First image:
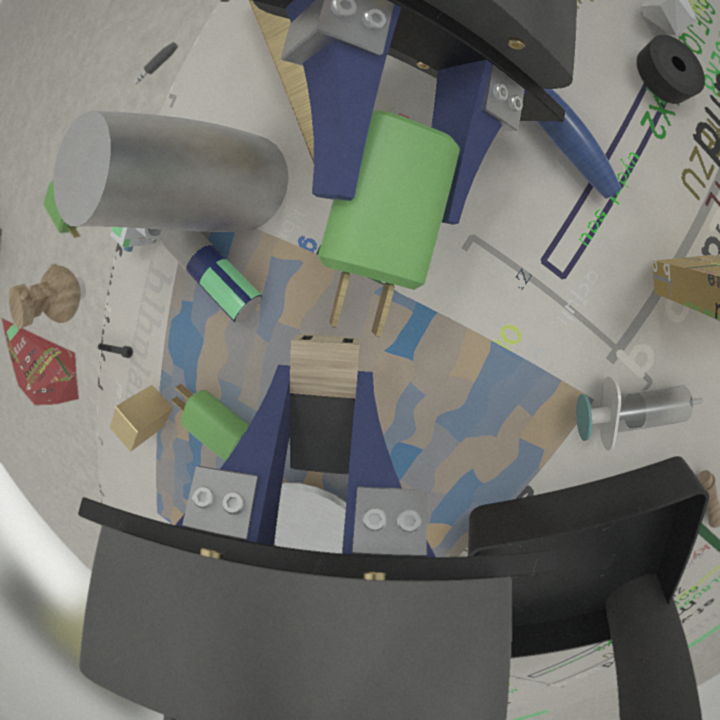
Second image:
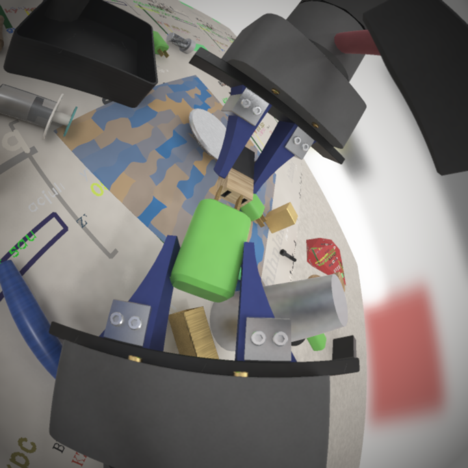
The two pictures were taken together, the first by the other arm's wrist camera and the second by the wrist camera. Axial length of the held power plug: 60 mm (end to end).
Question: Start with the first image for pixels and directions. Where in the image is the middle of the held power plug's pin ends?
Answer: (354, 330)
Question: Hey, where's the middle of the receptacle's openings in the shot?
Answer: (327, 339)
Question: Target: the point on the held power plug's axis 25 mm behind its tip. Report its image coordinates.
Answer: (377, 243)
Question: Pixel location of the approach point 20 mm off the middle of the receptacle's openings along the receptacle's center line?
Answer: (331, 273)
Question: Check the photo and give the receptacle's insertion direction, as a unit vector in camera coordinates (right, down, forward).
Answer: [-0.07, 0.97, 0.23]
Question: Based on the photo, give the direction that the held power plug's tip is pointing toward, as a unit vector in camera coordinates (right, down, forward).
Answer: [-0.25, 0.94, 0.23]
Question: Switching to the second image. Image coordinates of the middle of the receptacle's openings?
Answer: (234, 197)
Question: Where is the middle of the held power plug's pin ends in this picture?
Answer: (230, 192)
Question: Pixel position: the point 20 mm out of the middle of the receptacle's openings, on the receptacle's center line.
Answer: (231, 226)
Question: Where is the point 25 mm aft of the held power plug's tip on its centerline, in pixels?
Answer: (218, 228)
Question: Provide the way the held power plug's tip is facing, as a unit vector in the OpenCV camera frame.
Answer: [0.22, -0.83, 0.51]
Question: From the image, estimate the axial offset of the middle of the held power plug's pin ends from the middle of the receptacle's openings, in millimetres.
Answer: 4.5
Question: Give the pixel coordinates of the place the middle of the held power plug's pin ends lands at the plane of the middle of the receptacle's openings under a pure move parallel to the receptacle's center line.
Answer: (230, 186)
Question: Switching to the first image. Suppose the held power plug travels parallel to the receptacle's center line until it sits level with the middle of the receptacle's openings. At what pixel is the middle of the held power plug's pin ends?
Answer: (353, 345)
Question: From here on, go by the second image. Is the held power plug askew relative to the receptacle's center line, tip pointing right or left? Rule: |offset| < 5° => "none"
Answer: right
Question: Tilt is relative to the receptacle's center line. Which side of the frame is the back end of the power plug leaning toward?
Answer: Left
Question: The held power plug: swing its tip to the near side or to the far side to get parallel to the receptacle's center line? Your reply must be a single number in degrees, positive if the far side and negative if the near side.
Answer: -5.8
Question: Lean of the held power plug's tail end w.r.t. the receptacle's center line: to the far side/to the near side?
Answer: near side
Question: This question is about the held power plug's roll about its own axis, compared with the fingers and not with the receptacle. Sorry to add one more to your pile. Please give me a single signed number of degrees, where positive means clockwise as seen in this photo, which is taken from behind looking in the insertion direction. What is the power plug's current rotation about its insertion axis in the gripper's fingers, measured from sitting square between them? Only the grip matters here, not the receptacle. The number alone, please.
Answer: 22.1
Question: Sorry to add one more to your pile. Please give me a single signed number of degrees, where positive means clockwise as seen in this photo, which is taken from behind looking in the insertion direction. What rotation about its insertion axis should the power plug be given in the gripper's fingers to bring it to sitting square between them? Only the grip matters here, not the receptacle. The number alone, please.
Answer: -22.1
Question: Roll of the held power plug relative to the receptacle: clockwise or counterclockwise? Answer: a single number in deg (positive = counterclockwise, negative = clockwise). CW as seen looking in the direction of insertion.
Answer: 13.0
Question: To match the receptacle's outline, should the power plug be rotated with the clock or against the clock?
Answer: with
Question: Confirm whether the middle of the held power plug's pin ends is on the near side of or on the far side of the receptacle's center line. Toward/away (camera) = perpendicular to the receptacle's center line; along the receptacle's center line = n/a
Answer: near side
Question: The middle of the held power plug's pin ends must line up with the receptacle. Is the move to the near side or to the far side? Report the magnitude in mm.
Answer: 11.2 mm to the far side
